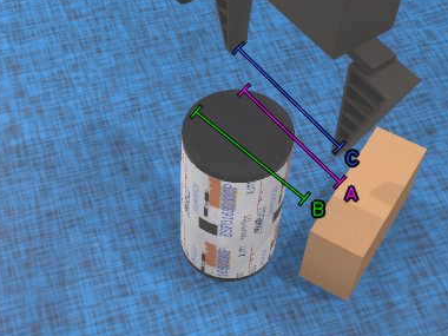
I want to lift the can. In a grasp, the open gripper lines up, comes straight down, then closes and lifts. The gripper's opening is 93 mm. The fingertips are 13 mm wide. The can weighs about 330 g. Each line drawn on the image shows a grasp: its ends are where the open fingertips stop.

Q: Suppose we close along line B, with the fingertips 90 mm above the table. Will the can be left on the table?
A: No
